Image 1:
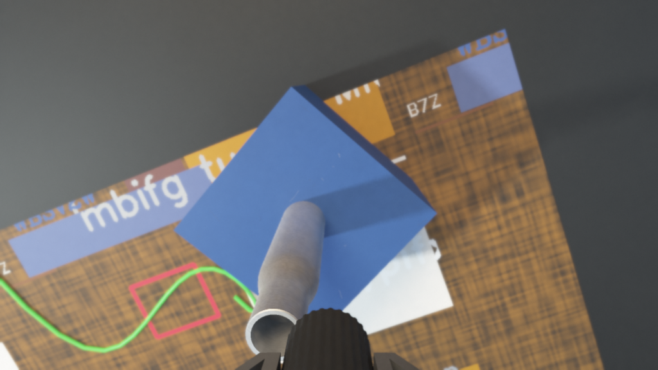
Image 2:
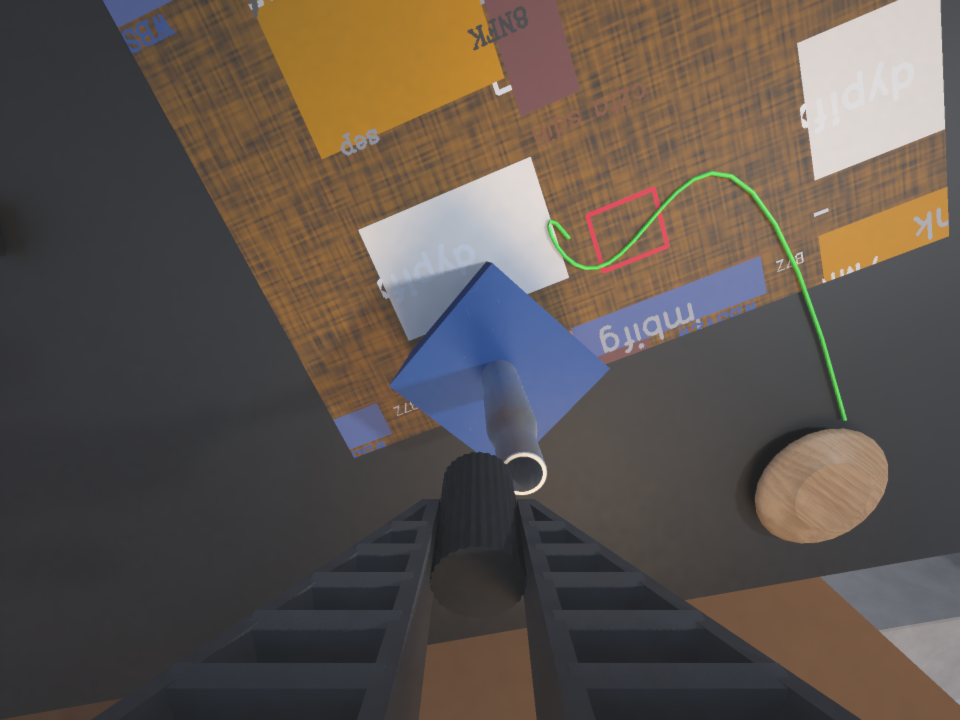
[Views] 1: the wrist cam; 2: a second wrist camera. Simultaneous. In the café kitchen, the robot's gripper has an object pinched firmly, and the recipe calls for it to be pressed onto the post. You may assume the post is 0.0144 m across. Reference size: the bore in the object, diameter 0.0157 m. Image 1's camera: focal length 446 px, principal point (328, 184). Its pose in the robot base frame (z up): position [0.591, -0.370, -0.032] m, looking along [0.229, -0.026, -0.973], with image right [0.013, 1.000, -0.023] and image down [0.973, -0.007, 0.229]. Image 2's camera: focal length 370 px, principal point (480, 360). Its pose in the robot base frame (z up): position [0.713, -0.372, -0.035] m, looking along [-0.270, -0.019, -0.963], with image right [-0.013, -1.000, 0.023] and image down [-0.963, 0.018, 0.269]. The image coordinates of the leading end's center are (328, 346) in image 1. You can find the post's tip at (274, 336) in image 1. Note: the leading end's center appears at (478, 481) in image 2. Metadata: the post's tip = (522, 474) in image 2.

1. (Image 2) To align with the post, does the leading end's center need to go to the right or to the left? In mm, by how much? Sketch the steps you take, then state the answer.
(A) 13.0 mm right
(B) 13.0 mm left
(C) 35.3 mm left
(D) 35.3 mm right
Leading end at (478, 481), post at (522, 474)
Gap along the axis ≈ 3.7 mm
Pushed straight on, it lands at (477, 474)
Its miss has a component of 44.6 px to the left
Scale that way ≈ 3.44 px/mm
Offset = 44.6 / 3.44 = 13.0 mm
So: A
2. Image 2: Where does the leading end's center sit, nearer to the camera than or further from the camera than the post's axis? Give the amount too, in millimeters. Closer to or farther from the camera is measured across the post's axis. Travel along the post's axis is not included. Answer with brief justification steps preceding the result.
Image 2: leading end at (478, 481), post at (522, 474)
Image 1: leading end at (328, 346), post at (274, 336)
Let g be the gap along the axis, d the offset away from image 2's camera, and s the offset to the right in image 2
s ≈ -13.0 mm
In image 2 it looks -0.8 mm out along the axis: 0.55 g + 0.83 d + 0.09 s = -0.8
In image 1 it looks -0.5 mm out along the axis: 0.54 g - 0.78 d + 0.31 s = -0.5
Solving: g = 3.7 mm, d = -2.0 mm
So: 2.0 mm nearer
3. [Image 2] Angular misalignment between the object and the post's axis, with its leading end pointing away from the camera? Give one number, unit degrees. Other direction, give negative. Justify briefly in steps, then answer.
If it were straight, the object would be seen about 34° from end-on
It's seen about 38° from end-on
Its rear end leans 38 - 34 = 4° further from the camera, so its leading end points nearer to the camera
So: -4
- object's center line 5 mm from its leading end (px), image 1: (327, 358)
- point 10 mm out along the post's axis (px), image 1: (268, 361)
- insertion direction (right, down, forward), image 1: [0.02, -0.23, 0.97]
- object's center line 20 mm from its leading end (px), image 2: (478, 537)
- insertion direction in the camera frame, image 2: [-0.02, -0.27, 0.96]
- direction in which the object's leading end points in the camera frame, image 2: [-0.01, -0.34, 0.94]
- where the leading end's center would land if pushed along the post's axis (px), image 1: (328, 338)
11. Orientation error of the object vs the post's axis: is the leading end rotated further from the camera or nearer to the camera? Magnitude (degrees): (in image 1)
4° further
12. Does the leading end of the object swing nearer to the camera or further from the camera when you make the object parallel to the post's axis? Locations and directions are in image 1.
nearer
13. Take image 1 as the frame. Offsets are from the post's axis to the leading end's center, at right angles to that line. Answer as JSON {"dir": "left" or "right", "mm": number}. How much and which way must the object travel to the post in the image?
{"dir": "left", "mm": 13.0}
